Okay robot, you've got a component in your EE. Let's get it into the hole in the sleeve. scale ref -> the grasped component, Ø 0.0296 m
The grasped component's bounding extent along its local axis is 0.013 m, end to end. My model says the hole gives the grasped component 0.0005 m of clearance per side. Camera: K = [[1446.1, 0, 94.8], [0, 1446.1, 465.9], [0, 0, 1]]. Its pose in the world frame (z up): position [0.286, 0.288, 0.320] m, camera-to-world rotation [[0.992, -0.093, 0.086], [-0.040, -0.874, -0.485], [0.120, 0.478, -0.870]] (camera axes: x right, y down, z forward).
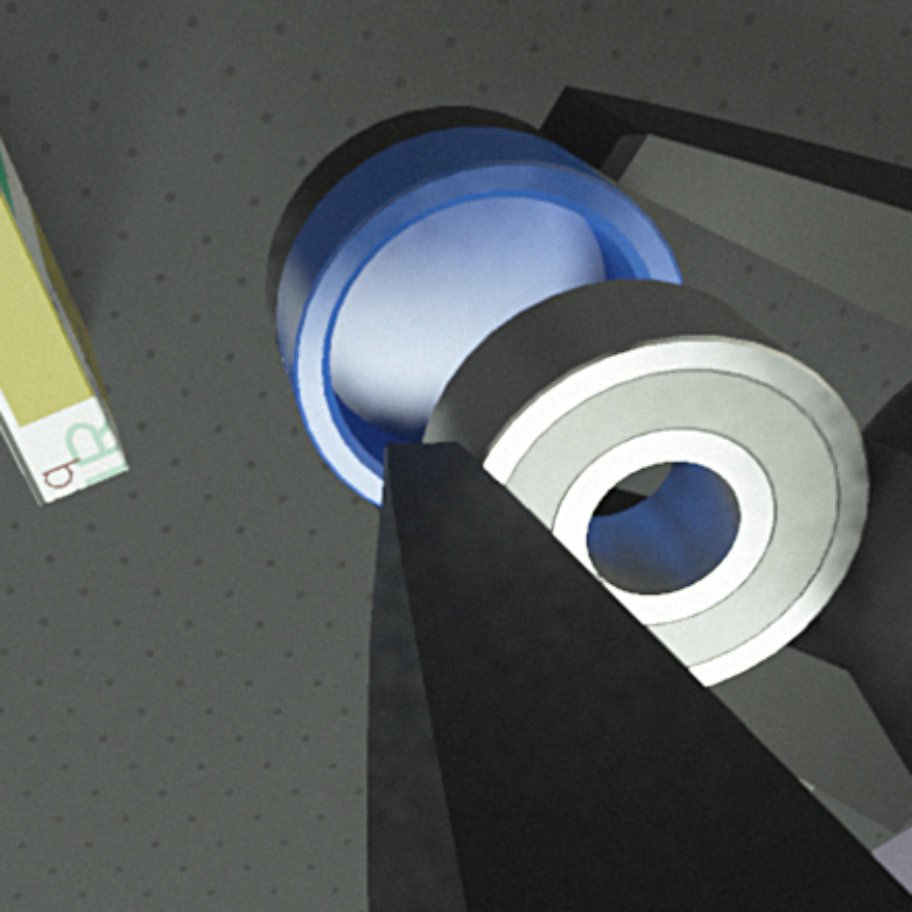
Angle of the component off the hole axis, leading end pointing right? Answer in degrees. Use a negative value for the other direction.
0

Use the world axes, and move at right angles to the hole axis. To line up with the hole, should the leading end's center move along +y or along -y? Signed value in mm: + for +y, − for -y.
-1.2

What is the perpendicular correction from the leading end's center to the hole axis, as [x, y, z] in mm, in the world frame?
[-2.6, -1.2, -0.2]

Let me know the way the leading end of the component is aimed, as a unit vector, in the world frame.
[0.11, -0.06, -0.99]

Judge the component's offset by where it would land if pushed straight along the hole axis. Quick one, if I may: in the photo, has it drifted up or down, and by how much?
Up, 1.3 mm

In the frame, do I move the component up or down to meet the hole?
down

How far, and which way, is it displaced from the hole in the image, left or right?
2.6 mm right

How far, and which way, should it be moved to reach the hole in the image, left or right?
2.6 mm left

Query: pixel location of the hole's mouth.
(490, 355)

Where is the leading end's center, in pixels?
(605, 455)

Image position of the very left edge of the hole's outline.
(332, 356)

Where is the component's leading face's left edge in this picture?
(421, 455)

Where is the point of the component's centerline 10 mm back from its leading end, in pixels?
(649, 512)

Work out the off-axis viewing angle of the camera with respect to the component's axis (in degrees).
32

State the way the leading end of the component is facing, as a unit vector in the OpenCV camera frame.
[-0.01, -0.43, 0.90]

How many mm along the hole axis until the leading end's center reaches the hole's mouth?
25.1 mm

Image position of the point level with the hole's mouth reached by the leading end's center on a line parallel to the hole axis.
(519, 343)

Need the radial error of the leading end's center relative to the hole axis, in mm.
2.9
